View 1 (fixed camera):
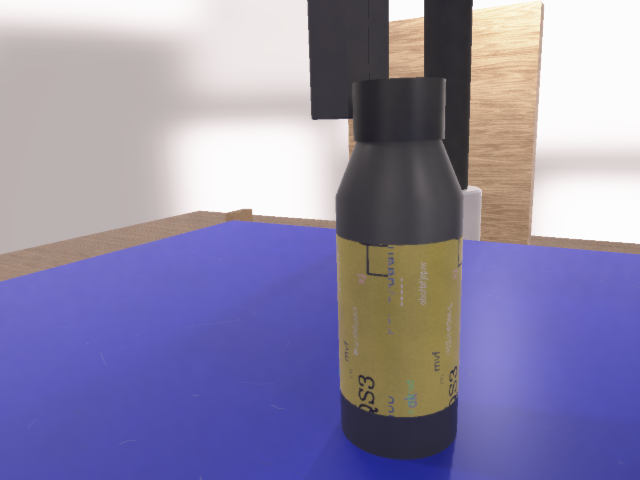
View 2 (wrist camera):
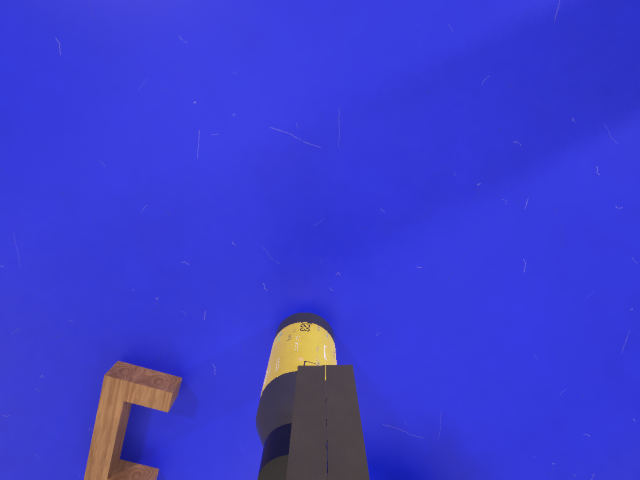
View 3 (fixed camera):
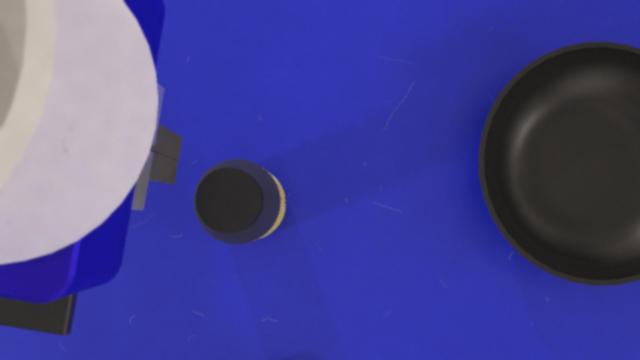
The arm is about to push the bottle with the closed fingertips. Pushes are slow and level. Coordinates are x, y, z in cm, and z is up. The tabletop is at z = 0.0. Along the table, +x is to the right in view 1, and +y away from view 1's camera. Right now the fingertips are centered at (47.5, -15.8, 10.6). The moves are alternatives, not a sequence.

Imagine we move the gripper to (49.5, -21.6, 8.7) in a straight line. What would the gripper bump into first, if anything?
The bottle

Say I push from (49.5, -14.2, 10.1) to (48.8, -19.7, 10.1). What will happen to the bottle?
It starts to tip over.

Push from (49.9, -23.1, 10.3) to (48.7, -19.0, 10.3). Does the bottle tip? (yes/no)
yes

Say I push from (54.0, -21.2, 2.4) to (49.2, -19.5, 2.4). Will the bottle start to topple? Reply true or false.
false

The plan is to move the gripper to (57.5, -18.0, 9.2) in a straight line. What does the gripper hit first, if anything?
Nothing
